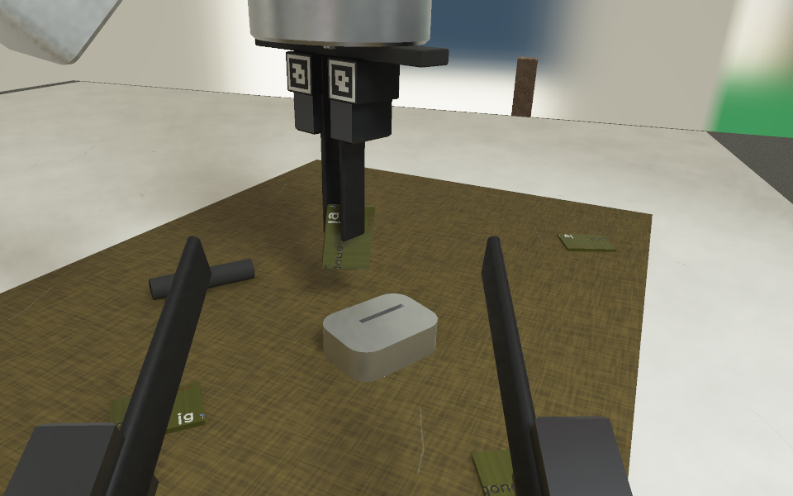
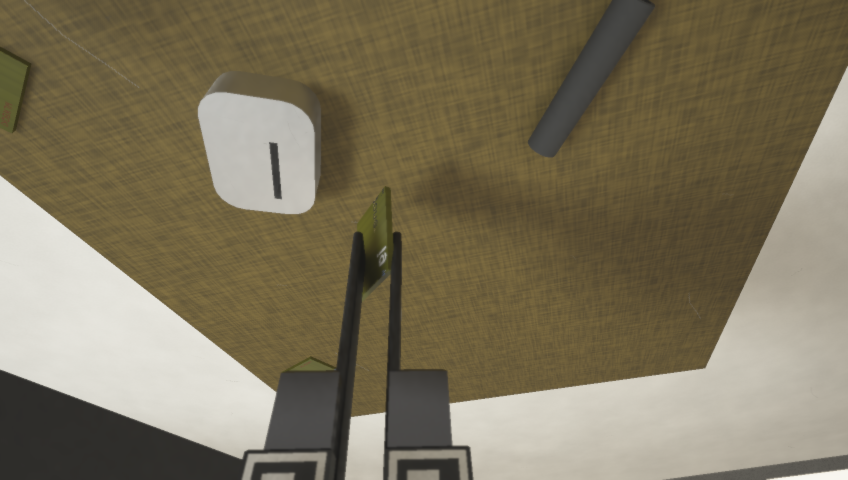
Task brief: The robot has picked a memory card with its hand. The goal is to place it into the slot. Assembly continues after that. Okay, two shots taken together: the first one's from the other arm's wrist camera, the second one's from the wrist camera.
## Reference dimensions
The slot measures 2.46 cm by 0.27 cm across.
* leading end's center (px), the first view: [345, 268]
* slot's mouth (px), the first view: [382, 313]
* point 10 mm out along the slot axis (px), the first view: [382, 293]
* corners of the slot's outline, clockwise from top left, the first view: [358, 320], [401, 303], [404, 306], [362, 323]
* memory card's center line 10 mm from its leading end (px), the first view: [347, 249]
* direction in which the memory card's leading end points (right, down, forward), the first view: [-0.12, 0.97, 0.23]
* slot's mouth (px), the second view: [275, 172]
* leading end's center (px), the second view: [372, 206]
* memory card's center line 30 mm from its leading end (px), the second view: [374, 281]
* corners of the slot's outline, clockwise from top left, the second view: [269, 142], [277, 143], [281, 199], [274, 198]
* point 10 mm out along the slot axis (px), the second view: [269, 190]
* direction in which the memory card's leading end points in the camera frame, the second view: [-0.08, -0.84, 0.53]
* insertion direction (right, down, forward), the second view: [-0.03, -0.72, 0.69]
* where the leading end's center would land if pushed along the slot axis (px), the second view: [374, 192]
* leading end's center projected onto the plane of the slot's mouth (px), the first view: [345, 282]
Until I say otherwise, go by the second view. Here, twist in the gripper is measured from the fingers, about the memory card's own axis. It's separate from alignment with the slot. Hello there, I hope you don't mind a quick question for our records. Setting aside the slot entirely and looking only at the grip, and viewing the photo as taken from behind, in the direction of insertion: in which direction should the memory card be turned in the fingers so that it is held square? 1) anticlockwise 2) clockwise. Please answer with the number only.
1
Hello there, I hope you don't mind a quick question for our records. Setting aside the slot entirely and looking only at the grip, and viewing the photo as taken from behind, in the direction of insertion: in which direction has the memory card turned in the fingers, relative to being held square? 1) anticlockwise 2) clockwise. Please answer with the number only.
2
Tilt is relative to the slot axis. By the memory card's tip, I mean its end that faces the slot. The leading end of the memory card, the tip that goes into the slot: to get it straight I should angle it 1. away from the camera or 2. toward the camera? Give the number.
1
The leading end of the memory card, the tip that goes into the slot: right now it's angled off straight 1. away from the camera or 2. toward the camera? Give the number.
2
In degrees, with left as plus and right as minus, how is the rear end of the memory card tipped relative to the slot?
-7°
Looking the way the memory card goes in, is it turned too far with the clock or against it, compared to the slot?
With it
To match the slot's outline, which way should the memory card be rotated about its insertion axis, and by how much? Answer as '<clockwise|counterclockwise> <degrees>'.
counterclockwise 19
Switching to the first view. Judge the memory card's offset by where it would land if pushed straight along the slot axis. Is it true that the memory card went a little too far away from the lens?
Yes
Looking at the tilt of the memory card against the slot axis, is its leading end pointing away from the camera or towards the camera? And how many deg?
towards, 10°
